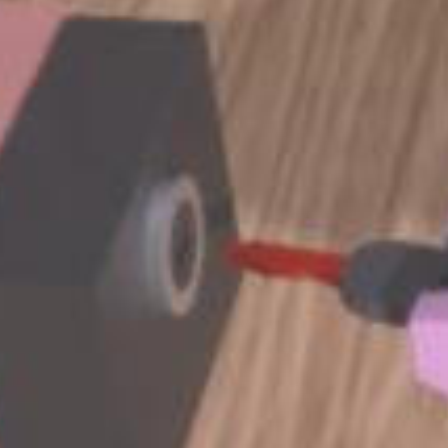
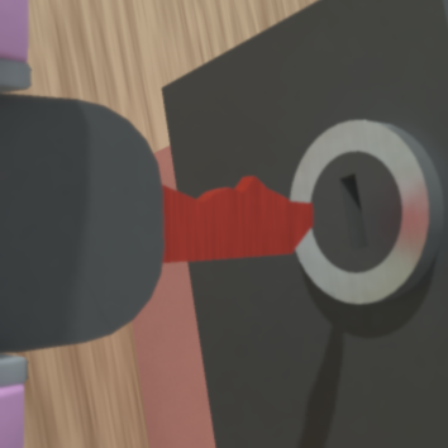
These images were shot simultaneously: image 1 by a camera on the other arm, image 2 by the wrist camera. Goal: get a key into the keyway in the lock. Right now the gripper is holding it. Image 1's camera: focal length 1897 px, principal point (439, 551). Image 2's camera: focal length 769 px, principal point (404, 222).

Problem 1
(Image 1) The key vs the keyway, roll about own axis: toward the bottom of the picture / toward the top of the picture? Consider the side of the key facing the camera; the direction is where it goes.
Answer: Up

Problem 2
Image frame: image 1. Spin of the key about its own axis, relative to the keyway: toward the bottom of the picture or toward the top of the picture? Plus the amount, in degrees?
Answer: Up, 13°

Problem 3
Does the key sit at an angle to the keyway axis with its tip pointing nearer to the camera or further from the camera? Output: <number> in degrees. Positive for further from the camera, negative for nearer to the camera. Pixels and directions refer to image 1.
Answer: -4

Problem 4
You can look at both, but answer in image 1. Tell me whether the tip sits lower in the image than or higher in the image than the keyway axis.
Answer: Lower

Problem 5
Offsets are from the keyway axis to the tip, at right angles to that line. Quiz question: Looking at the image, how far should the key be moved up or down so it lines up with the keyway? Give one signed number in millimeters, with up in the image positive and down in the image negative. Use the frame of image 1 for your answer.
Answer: +0.8 mm

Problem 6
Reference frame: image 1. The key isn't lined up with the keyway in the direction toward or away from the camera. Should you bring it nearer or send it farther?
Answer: Nearer

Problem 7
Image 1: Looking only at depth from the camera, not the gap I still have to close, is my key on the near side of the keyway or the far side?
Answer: It's on the far side.

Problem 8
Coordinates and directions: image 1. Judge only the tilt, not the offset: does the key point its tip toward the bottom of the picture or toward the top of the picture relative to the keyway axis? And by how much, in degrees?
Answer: Up, 5°

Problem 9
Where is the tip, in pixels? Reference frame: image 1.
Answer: (227, 254)

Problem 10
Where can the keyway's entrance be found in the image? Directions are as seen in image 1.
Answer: (183, 246)

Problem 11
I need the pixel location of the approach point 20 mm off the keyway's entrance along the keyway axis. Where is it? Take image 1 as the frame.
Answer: (312, 255)

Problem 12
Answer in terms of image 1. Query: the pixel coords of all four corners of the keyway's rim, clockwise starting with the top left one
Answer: (189, 221), (191, 233), (177, 271), (175, 258)

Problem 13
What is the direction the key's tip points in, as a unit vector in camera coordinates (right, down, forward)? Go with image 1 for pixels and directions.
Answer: [-0.98, -0.17, 0.05]

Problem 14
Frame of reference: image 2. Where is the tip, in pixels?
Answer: (307, 214)

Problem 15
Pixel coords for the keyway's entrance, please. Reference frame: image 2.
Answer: (354, 212)

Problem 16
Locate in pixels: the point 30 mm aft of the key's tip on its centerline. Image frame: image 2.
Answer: (22, 223)

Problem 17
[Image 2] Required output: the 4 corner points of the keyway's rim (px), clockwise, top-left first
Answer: (339, 178), (355, 173), (368, 246), (352, 250)

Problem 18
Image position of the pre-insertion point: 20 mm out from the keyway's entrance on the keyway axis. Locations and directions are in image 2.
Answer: (217, 211)

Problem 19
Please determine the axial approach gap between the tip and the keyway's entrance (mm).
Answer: 6.7 mm

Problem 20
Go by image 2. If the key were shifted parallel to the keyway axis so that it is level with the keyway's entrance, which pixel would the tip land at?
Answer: (347, 214)

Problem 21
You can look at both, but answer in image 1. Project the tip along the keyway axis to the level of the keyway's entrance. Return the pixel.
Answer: (184, 251)
